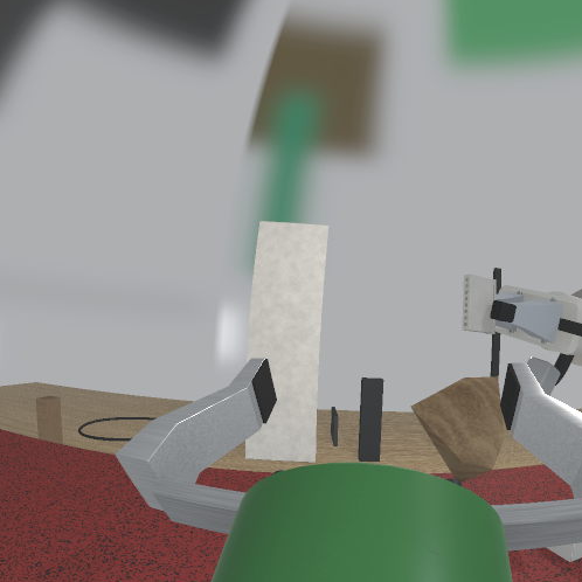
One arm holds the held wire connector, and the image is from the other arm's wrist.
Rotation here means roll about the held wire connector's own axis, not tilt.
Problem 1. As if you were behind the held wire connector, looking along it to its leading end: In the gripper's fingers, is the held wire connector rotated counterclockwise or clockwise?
Clockwise
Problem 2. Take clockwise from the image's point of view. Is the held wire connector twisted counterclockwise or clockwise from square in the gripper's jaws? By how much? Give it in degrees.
14.4° counterclockwise
